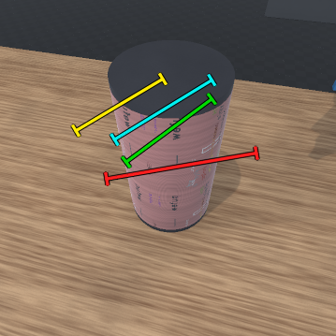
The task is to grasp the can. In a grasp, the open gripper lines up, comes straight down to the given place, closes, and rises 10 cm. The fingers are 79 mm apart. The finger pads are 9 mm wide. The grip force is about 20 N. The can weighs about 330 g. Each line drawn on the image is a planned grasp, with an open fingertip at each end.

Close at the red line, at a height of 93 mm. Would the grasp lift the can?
No.
